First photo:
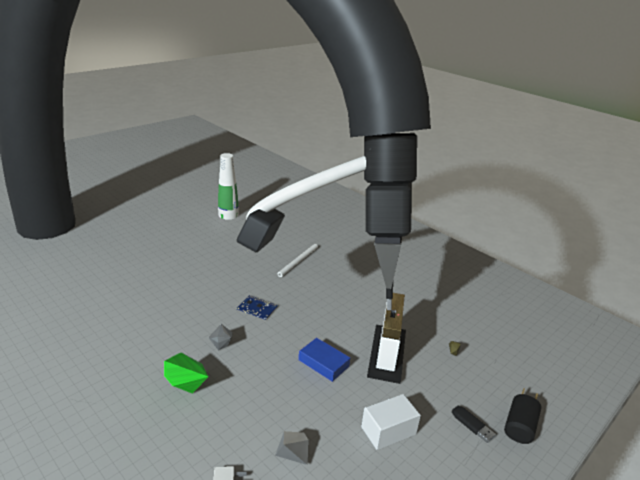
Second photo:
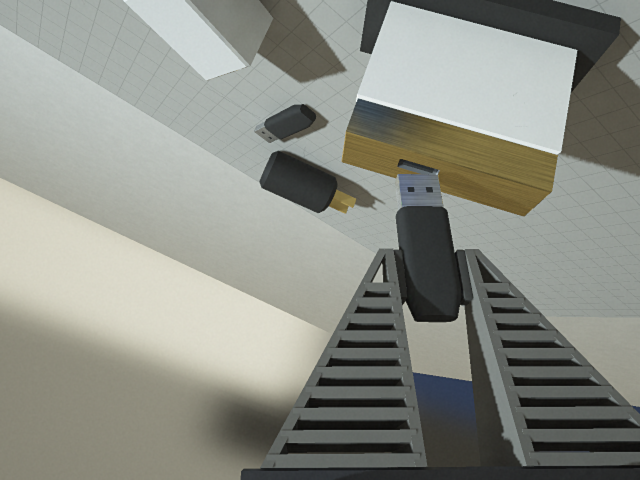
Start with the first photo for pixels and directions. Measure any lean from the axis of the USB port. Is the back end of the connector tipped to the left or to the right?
left
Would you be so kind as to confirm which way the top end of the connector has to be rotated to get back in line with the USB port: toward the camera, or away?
Toward
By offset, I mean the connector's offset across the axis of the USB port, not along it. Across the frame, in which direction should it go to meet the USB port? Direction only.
right
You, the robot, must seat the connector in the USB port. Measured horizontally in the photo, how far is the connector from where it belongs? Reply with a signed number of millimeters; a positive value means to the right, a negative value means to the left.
-4.6 mm
